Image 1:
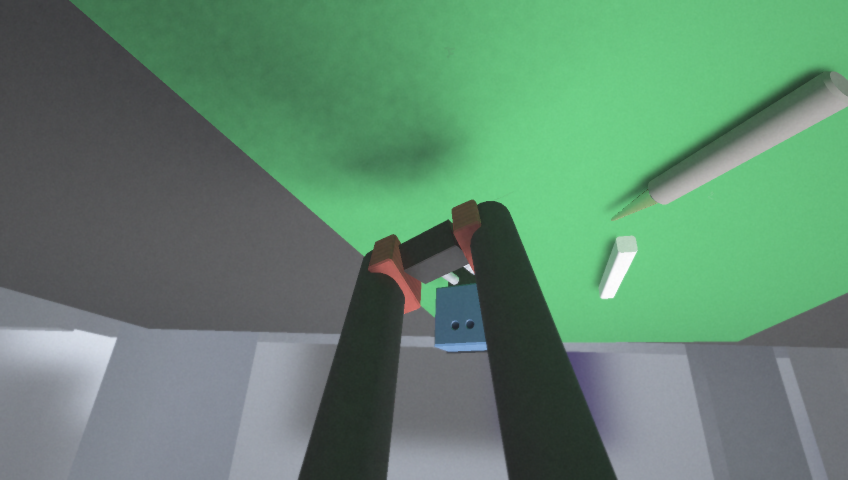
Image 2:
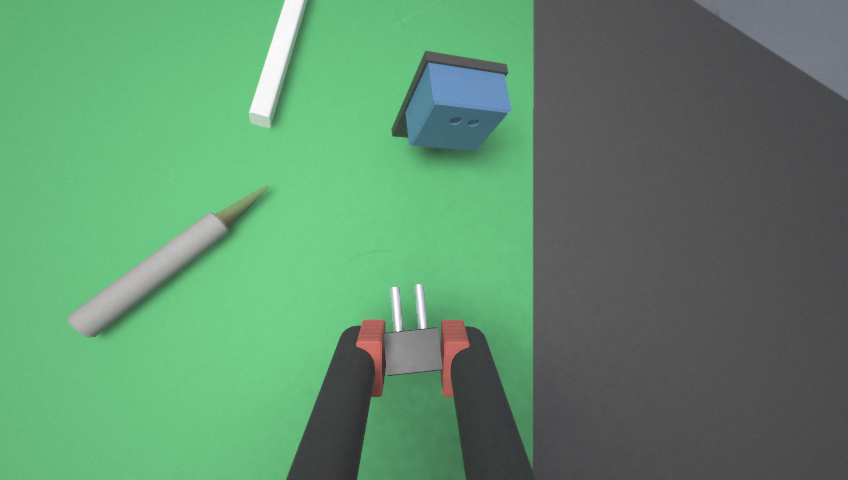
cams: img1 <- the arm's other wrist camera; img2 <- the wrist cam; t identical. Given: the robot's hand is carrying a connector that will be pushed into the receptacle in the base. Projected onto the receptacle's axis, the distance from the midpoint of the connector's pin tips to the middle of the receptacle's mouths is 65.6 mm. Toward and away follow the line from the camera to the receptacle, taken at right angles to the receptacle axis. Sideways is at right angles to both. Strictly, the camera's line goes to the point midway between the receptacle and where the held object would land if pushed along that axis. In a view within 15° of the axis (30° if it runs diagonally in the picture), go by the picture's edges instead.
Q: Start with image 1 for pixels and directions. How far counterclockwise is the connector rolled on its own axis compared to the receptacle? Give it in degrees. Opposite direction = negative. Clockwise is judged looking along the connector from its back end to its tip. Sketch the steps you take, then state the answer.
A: Across its tip, its midline runs from [451, 281] to [479, 268]
Matched to the receptacle, that would run from [450, 277] to [480, 273]
So it's rolled about 18° counterclockwise
So: 18
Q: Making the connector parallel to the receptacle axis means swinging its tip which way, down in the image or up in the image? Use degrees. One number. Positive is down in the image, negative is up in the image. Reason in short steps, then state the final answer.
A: Tip at [465, 275]
20 mm back along its center line: [437, 254]
If it were straight, that would be at [437, 254]
The difference has a component of 0.0 px up in the image
At about 3.38 px/mm, that's 0.0 / 3.38 = 0.0 mm
Its back end leans asin(0.0 / 20) = 0° that way
So: 0
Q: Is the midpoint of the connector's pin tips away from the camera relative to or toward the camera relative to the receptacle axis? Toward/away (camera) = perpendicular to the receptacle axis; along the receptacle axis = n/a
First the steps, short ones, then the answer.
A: Image 1: tip at [465, 275], receptacle at [462, 324]
Image 2: tip at [406, 286], receptacle at [464, 122]
Let g be the gap along the axis, d the offset away from image 1's camera, and s the offset downward in image 1
s ≈ -17.6 mm
In image 1 it looks 6.1 mm out along the axis: 0.45 g + 0.89 d + 0.09 s = 6.1
In image 2 it looks 48.0 mm out along the axis: 0.85 g + 0.47 d - 0.25 s = 48.0
Solving: g = 64.6 mm, d = -24.0 mm
So: Toward
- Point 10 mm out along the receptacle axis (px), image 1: [453, 320]
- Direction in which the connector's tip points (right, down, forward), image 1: [0.49, 0.37, 0.79]
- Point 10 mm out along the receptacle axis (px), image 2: [467, 144]
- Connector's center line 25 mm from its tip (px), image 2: [414, 364]
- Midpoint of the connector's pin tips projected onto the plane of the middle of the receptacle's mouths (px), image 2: [390, 116]
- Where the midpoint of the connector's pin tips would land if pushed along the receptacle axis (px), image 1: [522, 318]
